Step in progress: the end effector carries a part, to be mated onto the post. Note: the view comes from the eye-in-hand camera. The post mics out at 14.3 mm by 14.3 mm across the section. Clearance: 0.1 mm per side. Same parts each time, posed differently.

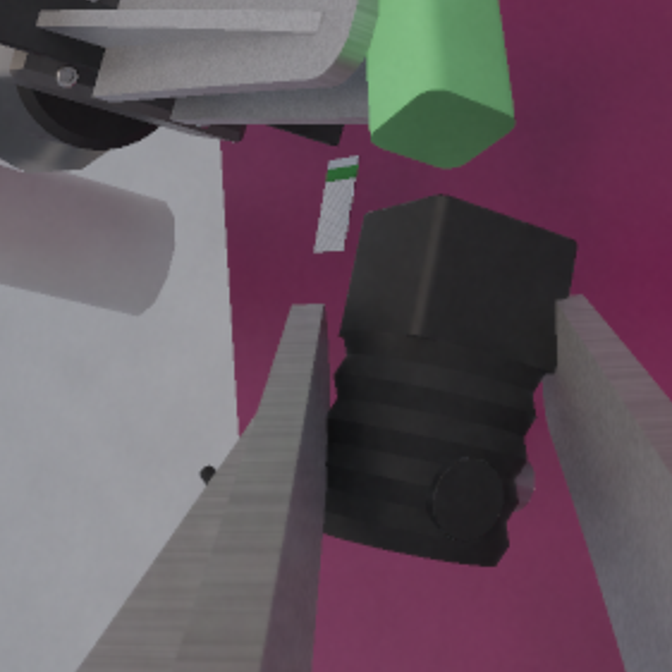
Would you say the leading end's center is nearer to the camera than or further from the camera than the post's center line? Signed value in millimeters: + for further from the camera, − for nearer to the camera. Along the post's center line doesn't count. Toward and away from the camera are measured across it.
-3
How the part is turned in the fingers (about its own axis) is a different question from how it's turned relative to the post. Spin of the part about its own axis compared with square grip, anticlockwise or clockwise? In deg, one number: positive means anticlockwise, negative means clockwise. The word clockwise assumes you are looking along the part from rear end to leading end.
-28.1
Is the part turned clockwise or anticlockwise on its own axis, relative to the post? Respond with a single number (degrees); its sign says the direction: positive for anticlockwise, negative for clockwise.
+5.5

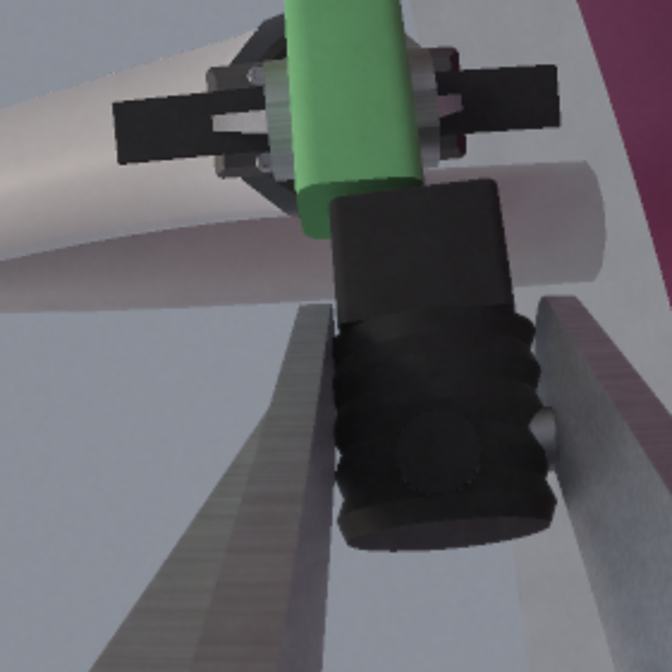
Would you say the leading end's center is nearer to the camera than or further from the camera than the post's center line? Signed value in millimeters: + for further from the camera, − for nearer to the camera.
+2
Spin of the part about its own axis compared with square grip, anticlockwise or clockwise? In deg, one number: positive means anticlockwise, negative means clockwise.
+5.7
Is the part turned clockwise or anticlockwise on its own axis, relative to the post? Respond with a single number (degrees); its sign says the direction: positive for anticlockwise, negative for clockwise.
+5.8

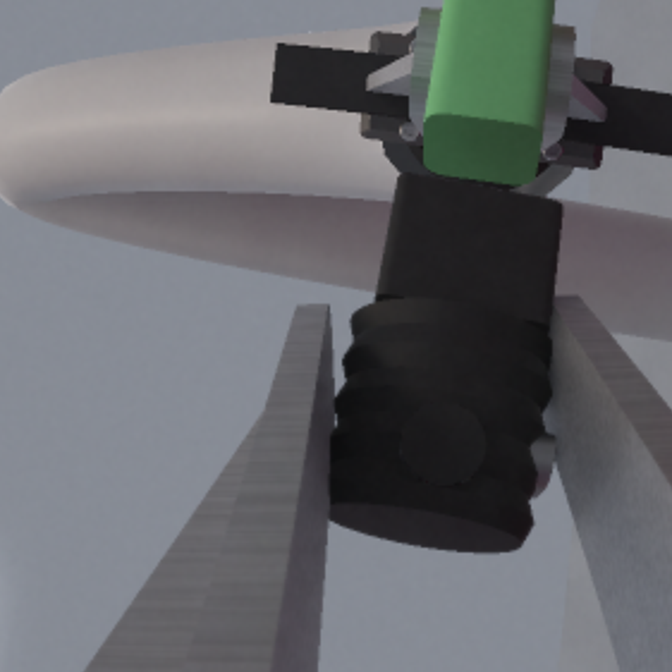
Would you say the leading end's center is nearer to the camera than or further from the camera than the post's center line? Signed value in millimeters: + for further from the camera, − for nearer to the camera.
-2
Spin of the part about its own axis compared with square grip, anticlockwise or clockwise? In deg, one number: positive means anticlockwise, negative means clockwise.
-4.2
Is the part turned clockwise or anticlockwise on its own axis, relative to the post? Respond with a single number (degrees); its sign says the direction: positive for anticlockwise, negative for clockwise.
-5.1

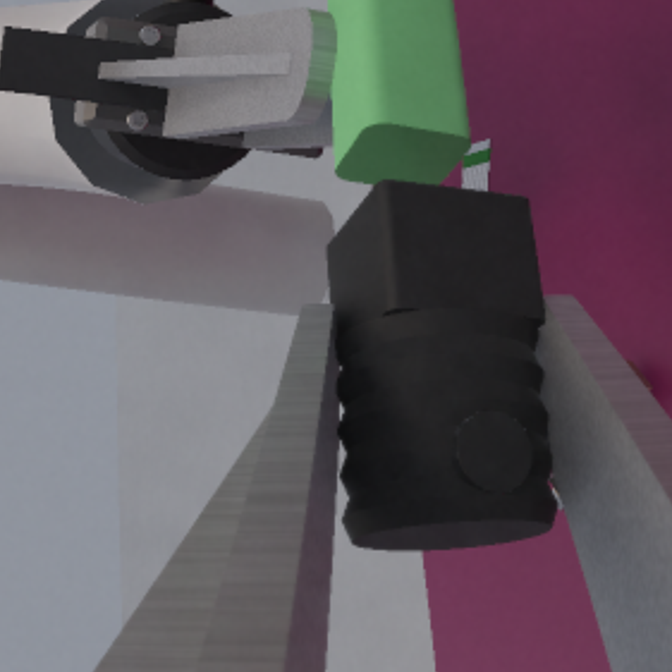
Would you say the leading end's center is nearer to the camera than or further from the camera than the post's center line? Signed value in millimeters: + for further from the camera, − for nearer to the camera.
-4
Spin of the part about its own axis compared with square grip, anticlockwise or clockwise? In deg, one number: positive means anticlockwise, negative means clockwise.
-22.2
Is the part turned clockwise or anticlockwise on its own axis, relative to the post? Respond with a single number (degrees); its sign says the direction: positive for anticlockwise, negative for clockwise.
0.0

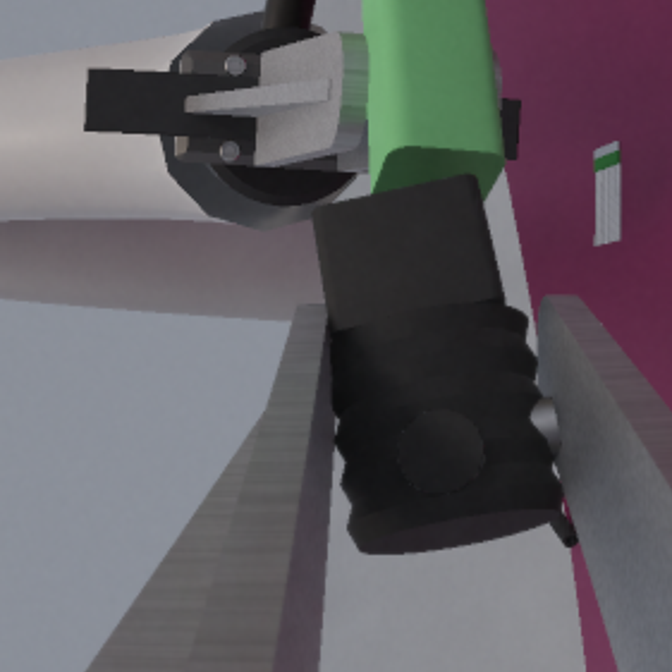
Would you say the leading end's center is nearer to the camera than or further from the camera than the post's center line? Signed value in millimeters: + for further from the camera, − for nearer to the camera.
-2
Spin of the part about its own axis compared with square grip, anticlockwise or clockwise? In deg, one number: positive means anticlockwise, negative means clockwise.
+7.8
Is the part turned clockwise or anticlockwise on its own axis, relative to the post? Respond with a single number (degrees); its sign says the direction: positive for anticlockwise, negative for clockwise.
+20.0

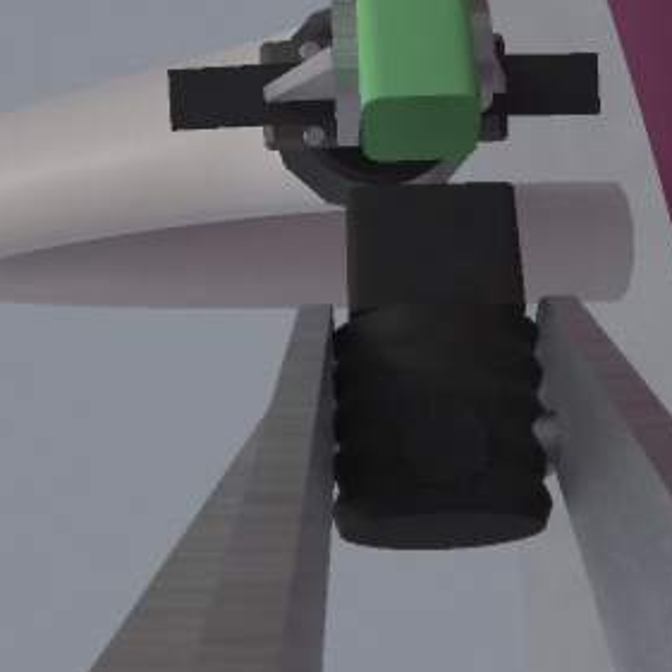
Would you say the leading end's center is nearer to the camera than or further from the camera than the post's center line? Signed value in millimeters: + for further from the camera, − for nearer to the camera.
0
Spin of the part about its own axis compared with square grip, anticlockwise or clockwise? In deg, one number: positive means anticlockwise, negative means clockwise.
0.0
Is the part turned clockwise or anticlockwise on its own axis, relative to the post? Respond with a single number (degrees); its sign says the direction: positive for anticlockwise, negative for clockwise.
0.0
